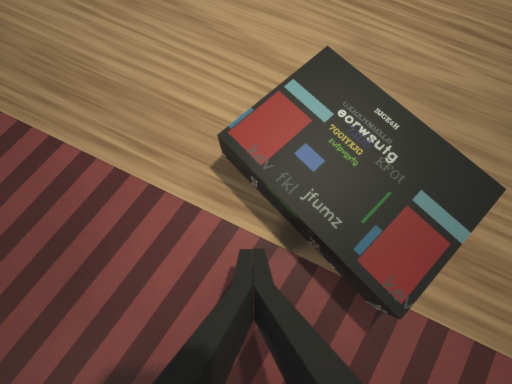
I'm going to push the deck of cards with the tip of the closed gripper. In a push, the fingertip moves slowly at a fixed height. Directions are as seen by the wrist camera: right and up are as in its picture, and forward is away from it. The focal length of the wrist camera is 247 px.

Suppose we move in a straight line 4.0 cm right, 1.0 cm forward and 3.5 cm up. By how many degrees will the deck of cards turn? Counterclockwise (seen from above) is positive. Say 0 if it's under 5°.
0

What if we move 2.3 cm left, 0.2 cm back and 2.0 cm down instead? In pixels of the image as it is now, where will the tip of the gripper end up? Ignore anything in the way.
[192, 318]

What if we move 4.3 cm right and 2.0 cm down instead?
[359, 314]

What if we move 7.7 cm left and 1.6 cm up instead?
[58, 225]
